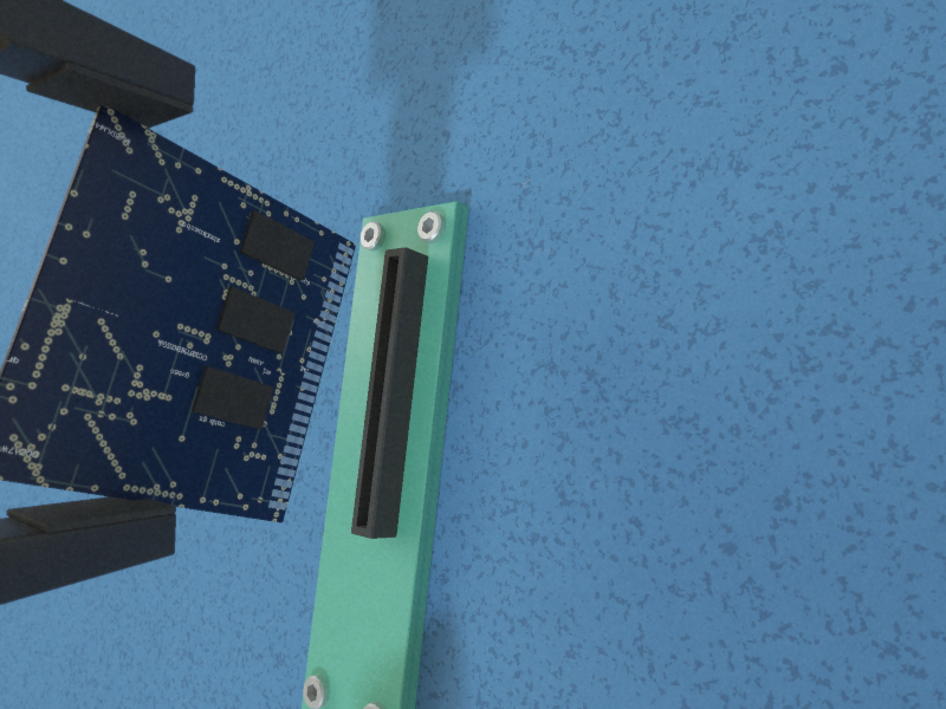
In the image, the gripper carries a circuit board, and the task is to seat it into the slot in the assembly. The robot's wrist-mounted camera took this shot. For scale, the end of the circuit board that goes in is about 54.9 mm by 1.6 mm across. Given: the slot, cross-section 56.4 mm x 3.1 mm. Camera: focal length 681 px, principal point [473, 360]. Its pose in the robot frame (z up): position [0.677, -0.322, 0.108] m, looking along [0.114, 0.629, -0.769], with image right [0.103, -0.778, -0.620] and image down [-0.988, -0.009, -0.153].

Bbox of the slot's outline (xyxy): [356, 255, 399, 528]

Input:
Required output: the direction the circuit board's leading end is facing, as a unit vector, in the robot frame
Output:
[-0.15, -0.04, -0.99]

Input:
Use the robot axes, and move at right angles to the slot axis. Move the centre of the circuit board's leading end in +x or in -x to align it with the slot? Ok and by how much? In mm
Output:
-x, 0.4 mm
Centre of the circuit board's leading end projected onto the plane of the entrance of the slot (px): [376, 386]

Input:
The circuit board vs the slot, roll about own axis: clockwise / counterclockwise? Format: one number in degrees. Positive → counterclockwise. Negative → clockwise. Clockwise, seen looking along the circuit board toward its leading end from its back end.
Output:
-0.7

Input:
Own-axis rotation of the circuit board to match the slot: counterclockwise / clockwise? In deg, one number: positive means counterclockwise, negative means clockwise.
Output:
0.7
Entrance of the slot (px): [378, 388]
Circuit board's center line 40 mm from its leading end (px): [105, 301]

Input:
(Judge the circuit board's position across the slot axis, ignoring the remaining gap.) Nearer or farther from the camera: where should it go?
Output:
nearer

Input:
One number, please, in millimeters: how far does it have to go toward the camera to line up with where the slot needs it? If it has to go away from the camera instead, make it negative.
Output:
+0.7 mm

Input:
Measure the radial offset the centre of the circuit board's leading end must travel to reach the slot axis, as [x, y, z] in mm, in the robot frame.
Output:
[-0.4, -0.6, 0.0]
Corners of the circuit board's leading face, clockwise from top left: [350, 248], [355, 248], [284, 519], [279, 517]
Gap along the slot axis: 14.8 mm

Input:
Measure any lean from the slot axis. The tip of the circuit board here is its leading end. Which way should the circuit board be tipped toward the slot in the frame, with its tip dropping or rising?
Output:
rising

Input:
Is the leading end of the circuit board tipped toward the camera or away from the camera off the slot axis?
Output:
Toward

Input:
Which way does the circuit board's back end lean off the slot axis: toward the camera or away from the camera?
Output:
Away
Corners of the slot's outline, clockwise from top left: [388, 256], [399, 255], [366, 528], [356, 526]
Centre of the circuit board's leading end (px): [319, 377]
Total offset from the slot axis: 0.7 mm
